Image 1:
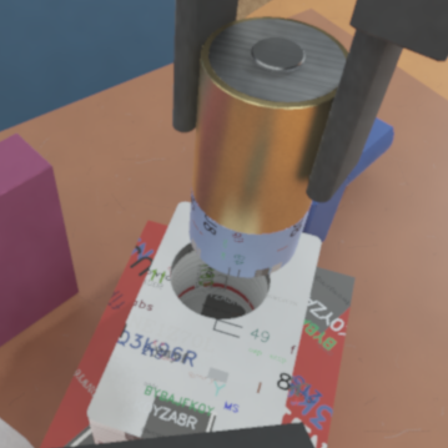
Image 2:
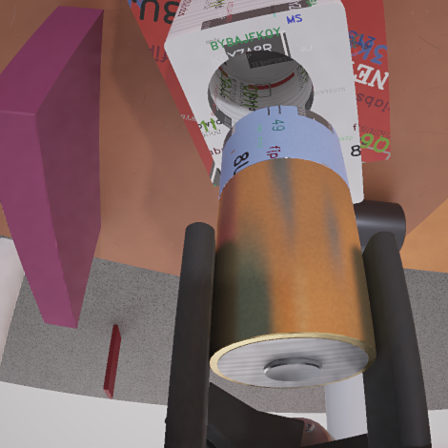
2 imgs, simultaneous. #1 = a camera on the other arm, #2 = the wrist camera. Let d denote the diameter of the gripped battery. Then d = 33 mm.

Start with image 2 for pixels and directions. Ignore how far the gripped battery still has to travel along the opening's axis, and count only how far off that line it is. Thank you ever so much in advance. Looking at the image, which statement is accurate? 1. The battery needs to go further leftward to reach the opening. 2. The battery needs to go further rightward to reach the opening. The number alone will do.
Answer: 1

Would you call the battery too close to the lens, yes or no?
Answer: No

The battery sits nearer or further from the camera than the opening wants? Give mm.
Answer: Further, 0.6 mm.
